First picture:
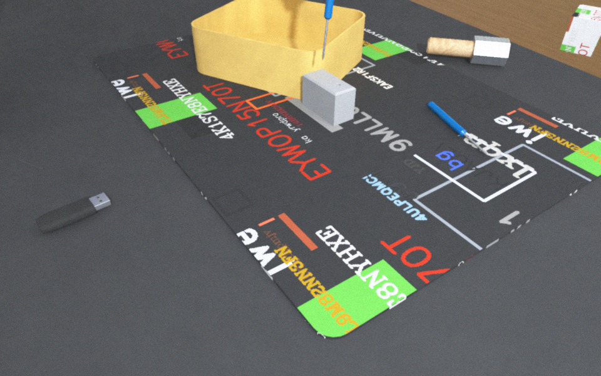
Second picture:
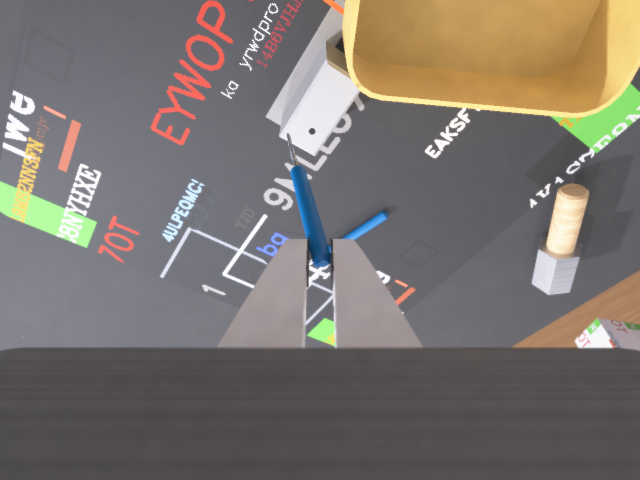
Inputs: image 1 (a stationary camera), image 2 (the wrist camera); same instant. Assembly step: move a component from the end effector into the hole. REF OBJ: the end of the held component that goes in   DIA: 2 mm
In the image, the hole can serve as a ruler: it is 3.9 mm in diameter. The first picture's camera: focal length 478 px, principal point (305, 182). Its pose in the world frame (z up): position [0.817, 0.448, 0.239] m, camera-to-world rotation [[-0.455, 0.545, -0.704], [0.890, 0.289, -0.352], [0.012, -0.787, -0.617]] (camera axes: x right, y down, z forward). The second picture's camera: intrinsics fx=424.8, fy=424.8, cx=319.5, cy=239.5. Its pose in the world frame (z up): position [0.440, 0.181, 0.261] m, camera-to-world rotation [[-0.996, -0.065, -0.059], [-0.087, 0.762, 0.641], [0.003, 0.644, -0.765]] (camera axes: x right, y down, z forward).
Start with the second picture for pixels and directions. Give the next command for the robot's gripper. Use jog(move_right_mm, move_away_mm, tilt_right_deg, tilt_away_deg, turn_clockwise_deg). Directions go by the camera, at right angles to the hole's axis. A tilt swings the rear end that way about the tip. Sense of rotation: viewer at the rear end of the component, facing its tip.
jog(13.3, 11.1, -10, 0, 0)

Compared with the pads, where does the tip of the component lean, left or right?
left
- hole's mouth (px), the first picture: (338, 84)
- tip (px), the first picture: (322, 60)
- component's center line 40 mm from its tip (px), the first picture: (328, 13)
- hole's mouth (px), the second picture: (312, 131)
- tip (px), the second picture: (287, 132)
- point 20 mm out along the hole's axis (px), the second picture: (311, 148)
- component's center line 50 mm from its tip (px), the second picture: (302, 188)
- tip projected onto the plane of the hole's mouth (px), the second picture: (290, 110)
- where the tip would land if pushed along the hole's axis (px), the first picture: (321, 87)

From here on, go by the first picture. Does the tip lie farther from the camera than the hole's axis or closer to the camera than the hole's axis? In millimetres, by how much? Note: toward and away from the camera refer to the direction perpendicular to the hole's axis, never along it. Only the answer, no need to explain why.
closer, 7.7 mm

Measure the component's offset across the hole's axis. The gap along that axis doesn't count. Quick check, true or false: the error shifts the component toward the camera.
True

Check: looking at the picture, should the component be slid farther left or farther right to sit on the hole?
Farther right
